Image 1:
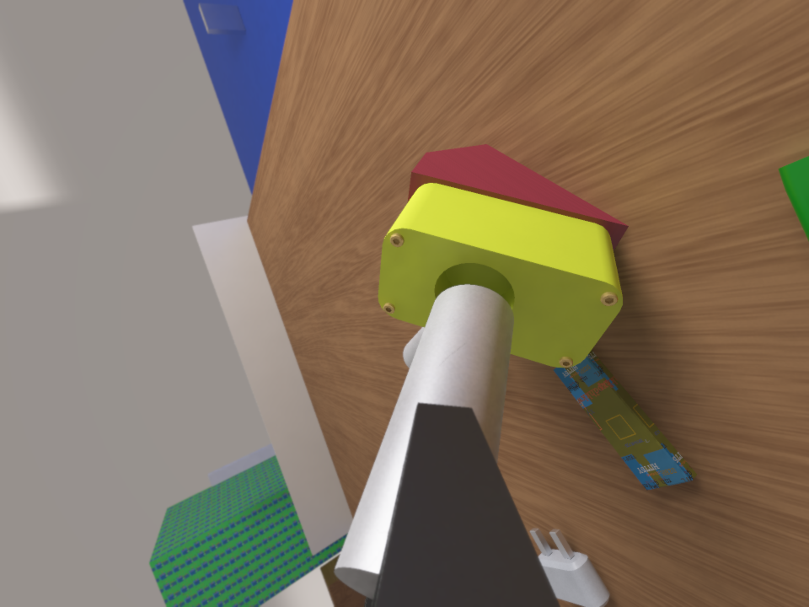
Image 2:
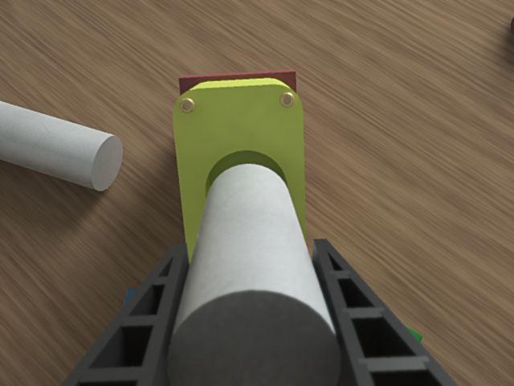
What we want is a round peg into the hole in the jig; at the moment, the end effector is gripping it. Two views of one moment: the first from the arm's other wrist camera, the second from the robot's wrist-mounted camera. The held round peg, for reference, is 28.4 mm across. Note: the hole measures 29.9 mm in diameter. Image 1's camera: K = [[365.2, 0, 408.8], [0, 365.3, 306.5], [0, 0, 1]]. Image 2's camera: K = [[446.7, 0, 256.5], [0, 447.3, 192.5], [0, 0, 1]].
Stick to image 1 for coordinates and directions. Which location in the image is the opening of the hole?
(473, 296)
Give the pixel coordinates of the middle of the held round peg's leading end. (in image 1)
(472, 317)
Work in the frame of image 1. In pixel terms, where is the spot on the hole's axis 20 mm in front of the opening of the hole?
(463, 333)
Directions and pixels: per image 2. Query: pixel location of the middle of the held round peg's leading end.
(248, 205)
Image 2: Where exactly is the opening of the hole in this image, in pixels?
(246, 191)
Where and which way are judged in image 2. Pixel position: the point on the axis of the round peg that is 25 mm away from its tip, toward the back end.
(249, 233)
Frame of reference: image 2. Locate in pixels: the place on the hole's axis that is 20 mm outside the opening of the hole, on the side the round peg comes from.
(246, 209)
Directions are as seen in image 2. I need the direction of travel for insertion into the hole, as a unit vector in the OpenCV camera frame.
[-0.03, -0.29, 0.96]
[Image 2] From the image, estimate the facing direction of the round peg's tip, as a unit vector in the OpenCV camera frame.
[-0.03, -0.30, 0.95]
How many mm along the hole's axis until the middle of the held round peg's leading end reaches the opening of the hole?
11.7 mm
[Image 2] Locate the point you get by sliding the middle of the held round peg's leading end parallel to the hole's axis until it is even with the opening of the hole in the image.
(248, 194)
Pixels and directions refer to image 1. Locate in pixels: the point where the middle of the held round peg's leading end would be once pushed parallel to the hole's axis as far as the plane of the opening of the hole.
(477, 296)
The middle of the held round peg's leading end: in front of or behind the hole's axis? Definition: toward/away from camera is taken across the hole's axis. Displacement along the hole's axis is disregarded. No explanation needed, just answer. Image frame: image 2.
behind
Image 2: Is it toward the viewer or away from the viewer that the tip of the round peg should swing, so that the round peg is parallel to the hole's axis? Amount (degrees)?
0 degrees
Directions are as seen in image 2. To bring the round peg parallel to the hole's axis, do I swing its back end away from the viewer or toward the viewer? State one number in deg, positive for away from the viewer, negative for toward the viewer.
0
